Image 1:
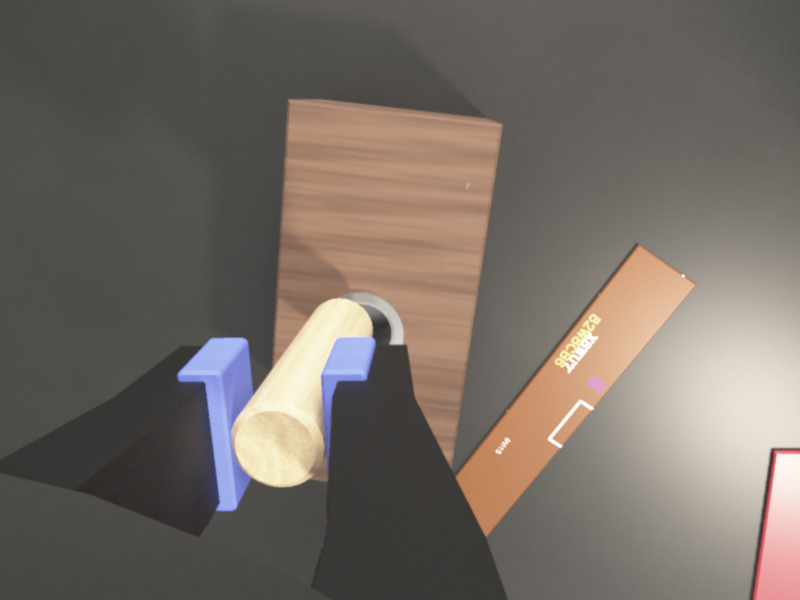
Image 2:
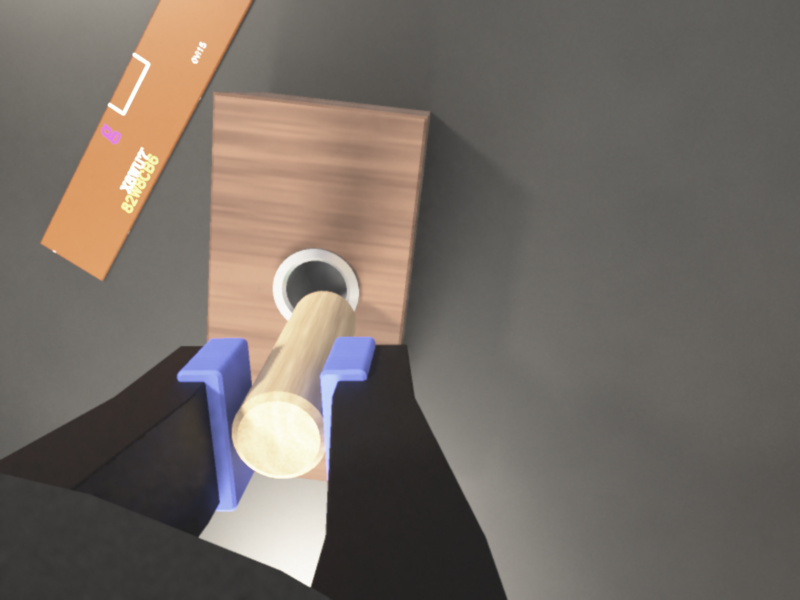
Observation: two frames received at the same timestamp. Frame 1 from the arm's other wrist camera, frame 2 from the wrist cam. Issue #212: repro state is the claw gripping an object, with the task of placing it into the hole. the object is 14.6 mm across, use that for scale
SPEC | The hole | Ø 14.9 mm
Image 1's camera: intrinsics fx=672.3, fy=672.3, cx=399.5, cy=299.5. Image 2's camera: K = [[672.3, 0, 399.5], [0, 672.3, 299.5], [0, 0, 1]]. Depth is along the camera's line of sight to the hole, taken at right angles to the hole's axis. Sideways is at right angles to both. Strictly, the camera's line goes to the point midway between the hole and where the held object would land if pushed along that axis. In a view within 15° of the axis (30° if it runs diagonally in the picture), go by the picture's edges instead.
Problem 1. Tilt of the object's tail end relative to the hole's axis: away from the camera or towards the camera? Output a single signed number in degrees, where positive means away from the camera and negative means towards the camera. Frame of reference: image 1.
+1
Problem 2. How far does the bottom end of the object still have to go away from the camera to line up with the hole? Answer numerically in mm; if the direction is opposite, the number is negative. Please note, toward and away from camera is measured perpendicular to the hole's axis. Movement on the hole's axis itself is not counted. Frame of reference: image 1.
+3.0
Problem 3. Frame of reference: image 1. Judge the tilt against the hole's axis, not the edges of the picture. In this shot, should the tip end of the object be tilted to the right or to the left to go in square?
It should be tilted to the left.
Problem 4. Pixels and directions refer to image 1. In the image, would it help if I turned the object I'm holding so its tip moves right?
No
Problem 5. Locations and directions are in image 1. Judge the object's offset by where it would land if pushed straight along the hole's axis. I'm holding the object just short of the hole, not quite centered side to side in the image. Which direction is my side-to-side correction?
Rightward.
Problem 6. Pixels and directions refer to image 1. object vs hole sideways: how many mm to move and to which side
4.8 mm, right
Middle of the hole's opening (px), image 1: (361, 334)
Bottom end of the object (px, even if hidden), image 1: (341, 327)
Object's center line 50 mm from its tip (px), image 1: (285, 429)
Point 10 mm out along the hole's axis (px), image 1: (356, 348)
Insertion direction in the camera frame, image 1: [0.06, -0.28, 0.96]
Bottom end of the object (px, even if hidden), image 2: (324, 320)
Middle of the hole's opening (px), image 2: (315, 291)
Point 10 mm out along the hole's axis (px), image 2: (308, 303)
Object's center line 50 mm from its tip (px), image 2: (285, 420)
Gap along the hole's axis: 8.3 mm
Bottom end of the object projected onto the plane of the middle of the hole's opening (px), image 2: (330, 309)
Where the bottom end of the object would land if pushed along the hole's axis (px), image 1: (346, 316)
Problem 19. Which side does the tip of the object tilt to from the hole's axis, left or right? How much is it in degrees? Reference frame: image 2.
Left, 2 degrees
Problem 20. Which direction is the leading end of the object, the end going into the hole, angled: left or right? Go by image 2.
left
